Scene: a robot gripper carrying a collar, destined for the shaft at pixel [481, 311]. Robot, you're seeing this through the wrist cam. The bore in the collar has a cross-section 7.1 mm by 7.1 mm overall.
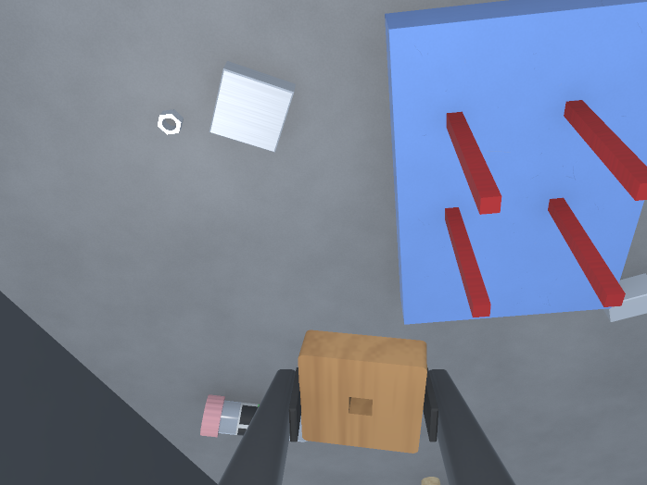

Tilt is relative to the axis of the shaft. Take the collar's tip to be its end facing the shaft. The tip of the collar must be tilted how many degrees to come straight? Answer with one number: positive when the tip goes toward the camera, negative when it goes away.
+9.6°
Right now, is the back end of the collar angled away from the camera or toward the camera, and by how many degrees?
Toward the camera, 9.6 degrees
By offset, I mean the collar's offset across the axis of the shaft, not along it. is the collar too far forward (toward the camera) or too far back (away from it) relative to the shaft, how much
too far forward, 11 mm
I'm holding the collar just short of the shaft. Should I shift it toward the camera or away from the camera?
I should shift it away from the camera.
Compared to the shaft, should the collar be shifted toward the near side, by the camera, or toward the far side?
Toward the far side, 11 mm.
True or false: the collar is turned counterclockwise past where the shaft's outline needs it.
False
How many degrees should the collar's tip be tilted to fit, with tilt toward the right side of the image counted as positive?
-6.4°
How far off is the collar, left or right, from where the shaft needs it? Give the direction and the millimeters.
44 mm left
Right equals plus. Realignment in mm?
44 mm
